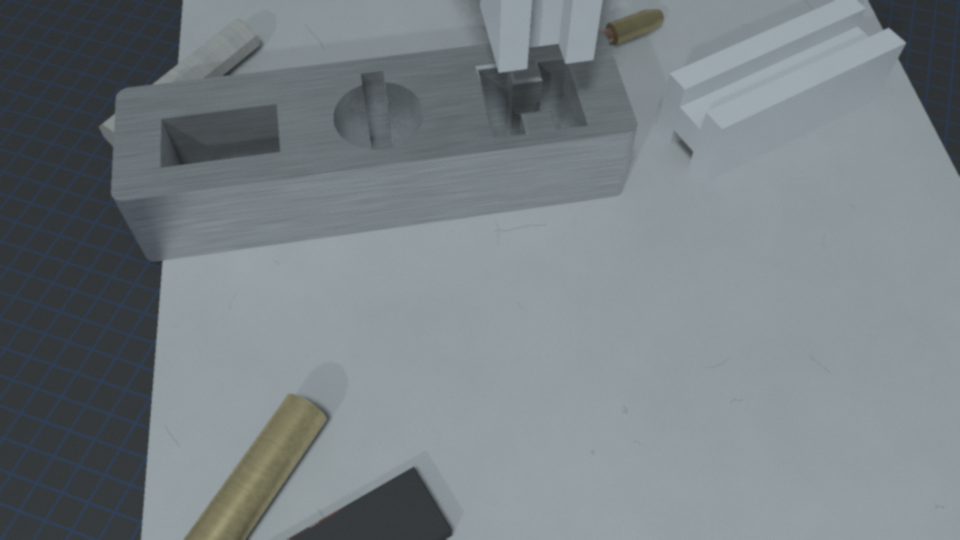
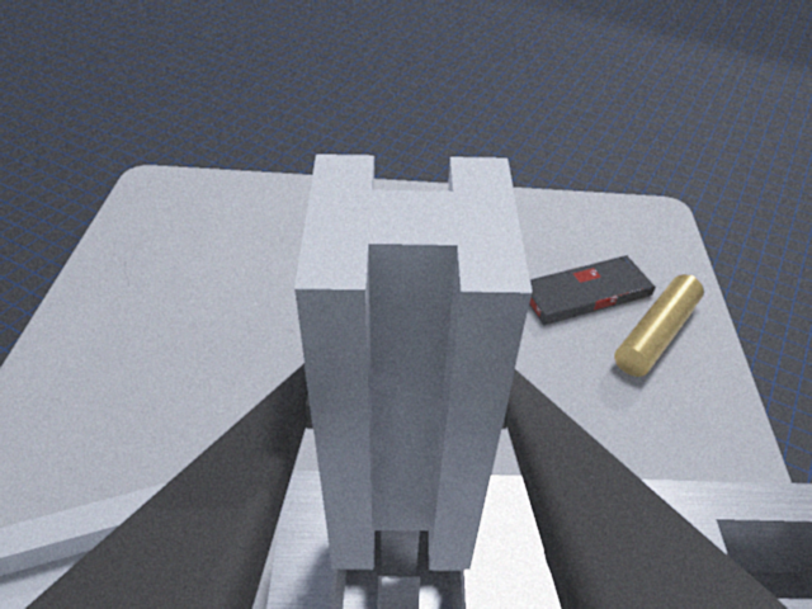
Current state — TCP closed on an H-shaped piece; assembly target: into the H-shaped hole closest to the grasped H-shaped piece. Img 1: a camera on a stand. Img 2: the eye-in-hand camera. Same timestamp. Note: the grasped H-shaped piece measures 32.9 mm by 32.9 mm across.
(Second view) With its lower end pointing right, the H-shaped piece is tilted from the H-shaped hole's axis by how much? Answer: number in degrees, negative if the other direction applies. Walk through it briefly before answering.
Lower end at (401, 505)
50 mm back along its center line: (406, 384)
If it were straight, that would be at (406, 383)
The difference has a component of 0.6 px left
At about 5.0 px/mm, that's 0.6 / 5.0 = 0.1 mm
Its top leans asin(0.1 / 50) = 0° that way
Answer: 0
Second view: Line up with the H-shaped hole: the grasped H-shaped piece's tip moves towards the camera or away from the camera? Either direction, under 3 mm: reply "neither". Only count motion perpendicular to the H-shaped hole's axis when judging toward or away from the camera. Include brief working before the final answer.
The second view: lower end at (401, 505), H-shaped hole at (399, 548)
The first view: lower end at (535, 32), H-shaped hole at (531, 95)
Let g be the gap along the axis, d the offset away from the second view's camera, and s the offset to the right in the second view
s ≈ 0.0 mm
In the second view it looks 10.3 mm out along the axis: 0.42 g + 0.91 d = 10.3
In the first view it looks 21.3 mm out along the axis: 0.69 g - 0.7 d - 0.17 s = 21.3
Solving: g = 28.8 mm, d = -2.0 mm
Answer: neither
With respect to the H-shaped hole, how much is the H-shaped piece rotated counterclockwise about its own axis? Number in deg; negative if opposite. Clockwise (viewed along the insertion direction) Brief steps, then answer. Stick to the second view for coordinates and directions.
Across its lower end, its midline runs from (336, 504) to (466, 506)
Matched to the H-shaped hole, that would run from (336, 503) to (466, 506)
So it's rolled about 1° counterclockwise
Answer: 1
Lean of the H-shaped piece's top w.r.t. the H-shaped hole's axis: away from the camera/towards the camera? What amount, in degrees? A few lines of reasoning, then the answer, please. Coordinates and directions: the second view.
If it were straight, the H-shaped piece would be seen about 28° from end-on
It's seen about 28° from end-on
Its top leans 28 - 28 = 0°
Answer: 0°
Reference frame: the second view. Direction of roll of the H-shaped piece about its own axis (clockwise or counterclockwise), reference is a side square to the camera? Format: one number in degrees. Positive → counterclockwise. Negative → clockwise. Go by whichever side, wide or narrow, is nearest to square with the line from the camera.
2
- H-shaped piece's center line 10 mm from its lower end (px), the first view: (537, 10)
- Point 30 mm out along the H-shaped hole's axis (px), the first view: (536, 34)
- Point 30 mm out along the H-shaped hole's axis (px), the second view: (402, 496)
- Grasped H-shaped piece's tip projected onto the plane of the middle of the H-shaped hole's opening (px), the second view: (399, 555)
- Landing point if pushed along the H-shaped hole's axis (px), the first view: (531, 91)
